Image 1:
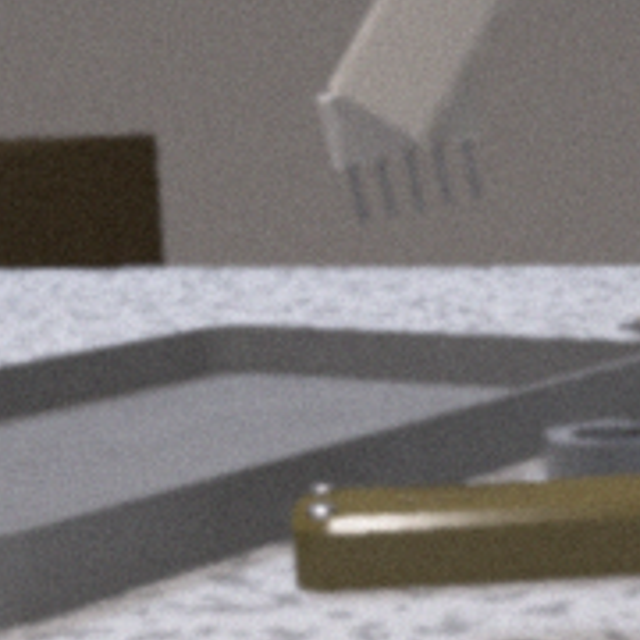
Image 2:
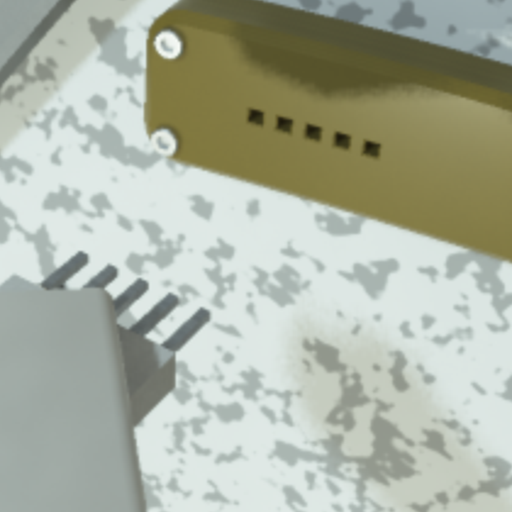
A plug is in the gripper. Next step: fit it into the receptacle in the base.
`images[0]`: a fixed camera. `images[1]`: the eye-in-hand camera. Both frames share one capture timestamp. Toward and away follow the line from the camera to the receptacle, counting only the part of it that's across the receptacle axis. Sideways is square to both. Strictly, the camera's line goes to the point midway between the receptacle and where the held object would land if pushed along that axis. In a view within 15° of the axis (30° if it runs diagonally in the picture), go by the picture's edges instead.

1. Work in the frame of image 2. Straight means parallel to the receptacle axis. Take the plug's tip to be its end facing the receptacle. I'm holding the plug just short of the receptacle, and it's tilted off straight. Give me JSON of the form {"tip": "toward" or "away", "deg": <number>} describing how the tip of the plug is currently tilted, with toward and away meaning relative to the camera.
{"tip": "toward", "deg": 9}

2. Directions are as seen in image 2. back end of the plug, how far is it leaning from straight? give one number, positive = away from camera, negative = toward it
+9°

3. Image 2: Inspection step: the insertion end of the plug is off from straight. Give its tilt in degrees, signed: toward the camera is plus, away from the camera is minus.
9°

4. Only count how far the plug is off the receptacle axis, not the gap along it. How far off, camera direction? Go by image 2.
3 mm too far from the camera.

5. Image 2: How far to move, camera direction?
3 mm toward the camera.

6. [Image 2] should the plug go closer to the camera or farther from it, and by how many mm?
closer to the camera, 3 mm

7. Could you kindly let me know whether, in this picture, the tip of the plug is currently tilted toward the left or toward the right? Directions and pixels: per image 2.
The tip is tilted toward the right.

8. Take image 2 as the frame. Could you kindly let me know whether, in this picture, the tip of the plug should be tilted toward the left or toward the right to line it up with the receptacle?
The tip should be tilted toward the left.

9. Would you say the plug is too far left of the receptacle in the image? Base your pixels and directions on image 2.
Yes
